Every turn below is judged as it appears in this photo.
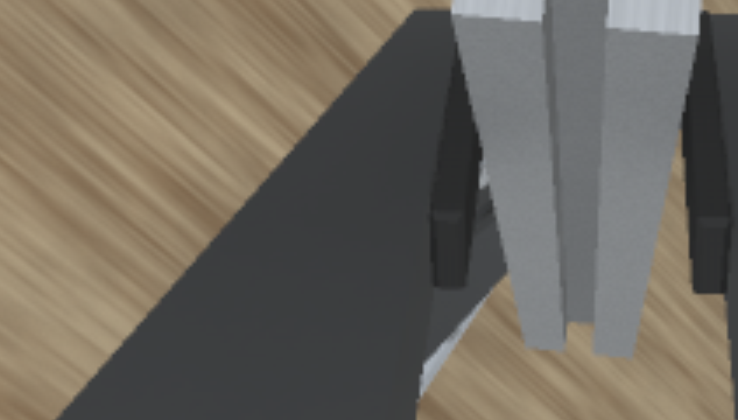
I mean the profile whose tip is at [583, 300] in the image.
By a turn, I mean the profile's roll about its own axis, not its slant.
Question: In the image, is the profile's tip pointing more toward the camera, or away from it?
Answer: Away
